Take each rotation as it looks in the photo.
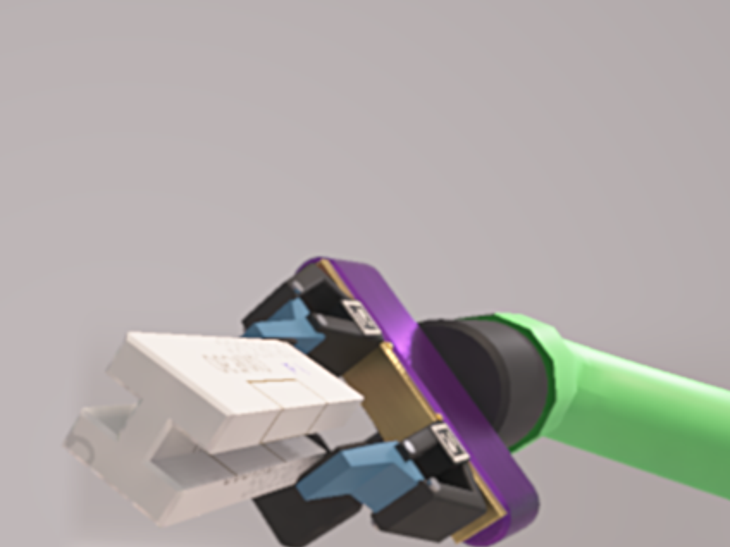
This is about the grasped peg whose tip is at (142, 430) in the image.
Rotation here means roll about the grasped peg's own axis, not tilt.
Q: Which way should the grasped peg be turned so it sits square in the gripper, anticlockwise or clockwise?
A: clockwise
